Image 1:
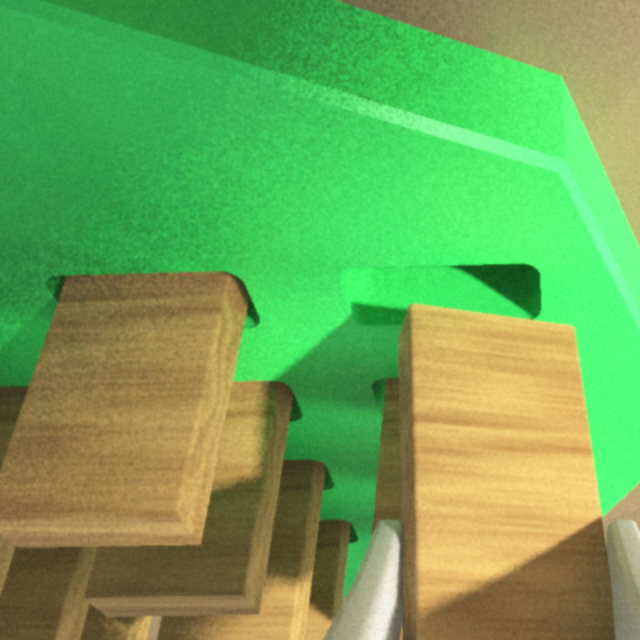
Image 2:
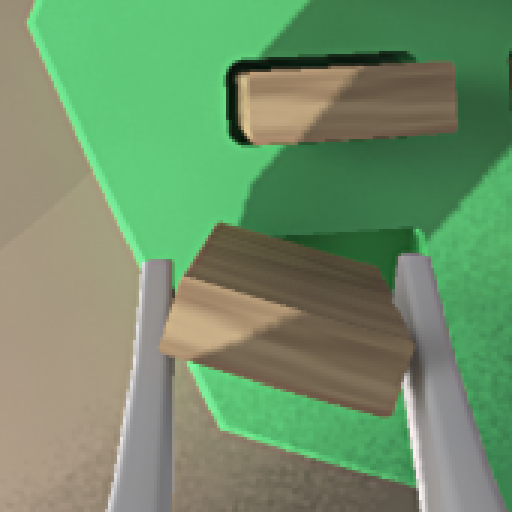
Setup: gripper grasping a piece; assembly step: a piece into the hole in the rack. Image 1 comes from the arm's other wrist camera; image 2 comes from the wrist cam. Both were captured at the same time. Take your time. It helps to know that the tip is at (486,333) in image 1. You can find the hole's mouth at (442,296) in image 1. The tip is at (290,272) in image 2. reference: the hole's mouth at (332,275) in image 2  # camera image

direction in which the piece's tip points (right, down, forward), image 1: [-0.07, -0.86, 0.50]
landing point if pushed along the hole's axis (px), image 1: (487,302)

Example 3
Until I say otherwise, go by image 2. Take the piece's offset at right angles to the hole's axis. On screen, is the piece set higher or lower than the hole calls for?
higher

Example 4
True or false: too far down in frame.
False

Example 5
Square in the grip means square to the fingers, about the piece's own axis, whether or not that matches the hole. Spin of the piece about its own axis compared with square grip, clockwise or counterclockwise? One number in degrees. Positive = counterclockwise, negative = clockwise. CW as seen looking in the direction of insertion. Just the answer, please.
-17
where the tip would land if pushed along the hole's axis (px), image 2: (287,266)
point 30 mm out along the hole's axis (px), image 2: (354,309)

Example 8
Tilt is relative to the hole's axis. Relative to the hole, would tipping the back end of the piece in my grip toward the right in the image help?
Yes
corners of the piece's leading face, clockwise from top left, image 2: (216,220), (381,267), (363,323), (199,275)

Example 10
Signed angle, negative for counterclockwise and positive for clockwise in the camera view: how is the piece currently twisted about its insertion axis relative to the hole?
19°

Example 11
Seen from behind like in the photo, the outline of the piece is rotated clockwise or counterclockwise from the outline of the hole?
clockwise
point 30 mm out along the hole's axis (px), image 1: (434,459)
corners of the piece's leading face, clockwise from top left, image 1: (409,302), (575,326), (555,360), (397,340)
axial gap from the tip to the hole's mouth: 6 mm

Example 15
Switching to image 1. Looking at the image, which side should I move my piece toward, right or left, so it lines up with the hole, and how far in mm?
Left, 7 mm

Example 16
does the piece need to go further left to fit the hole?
yes
